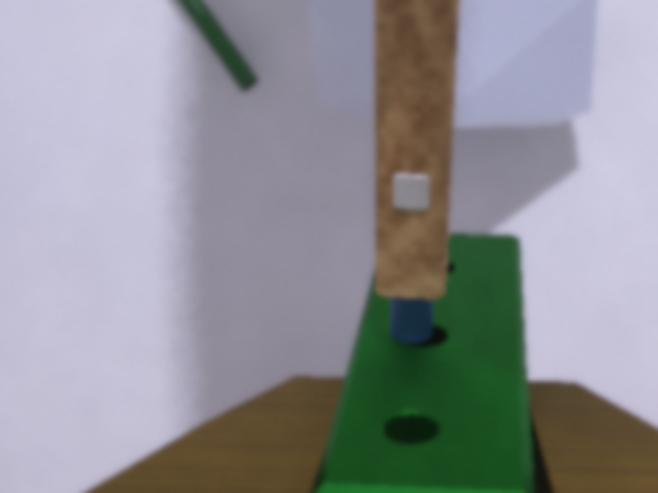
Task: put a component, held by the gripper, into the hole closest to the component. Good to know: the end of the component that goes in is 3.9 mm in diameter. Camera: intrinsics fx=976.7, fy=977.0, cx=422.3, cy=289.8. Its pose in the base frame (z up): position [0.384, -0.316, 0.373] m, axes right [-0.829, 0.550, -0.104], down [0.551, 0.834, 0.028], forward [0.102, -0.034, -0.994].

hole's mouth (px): (424,334)
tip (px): (410,333)
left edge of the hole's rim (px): (400,334)
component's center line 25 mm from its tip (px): (416,67)
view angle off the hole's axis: 62 deg
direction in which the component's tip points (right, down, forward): [-0.02, 0.89, 0.45]
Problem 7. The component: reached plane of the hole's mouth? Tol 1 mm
yes
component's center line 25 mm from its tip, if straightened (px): (409,65)
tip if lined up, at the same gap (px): (424,333)
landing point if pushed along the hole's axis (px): (410,334)
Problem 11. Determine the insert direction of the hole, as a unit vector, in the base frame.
[0.54, 0.74, -0.41]
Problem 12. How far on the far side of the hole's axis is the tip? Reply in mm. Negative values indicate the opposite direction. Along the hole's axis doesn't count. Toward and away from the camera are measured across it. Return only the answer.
0
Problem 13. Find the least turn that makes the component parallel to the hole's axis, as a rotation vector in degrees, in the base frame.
[1, 0, 1]
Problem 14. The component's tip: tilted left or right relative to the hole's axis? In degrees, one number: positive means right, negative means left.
-1
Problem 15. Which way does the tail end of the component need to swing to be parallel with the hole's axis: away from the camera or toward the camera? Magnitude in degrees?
away, 1 deg
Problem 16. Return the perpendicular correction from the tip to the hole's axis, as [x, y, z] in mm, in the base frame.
[-1.0, 0.7, -0.1]
